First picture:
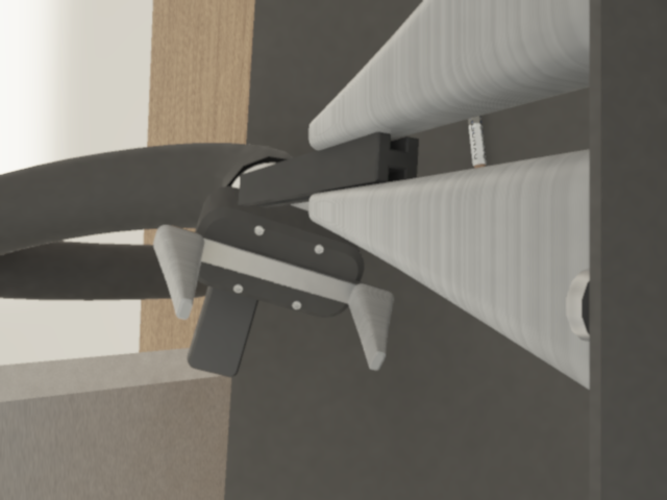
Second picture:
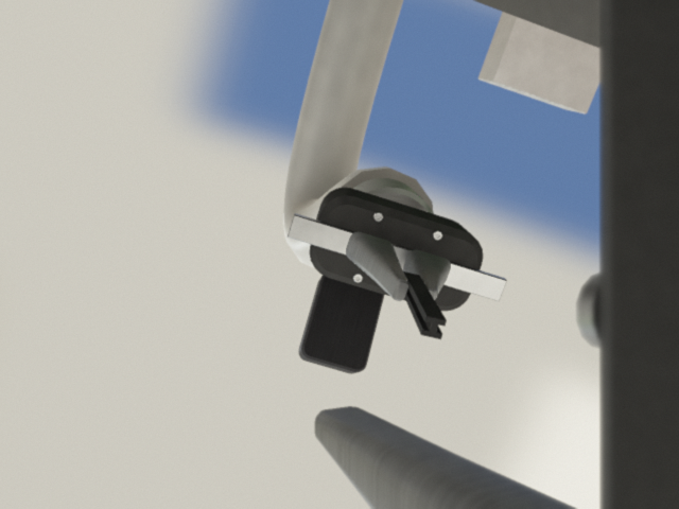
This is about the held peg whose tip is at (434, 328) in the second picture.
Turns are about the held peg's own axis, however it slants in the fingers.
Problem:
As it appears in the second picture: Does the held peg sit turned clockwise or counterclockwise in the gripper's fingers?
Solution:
Counterclockwise
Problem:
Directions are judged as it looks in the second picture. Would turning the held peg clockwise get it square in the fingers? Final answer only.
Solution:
Yes
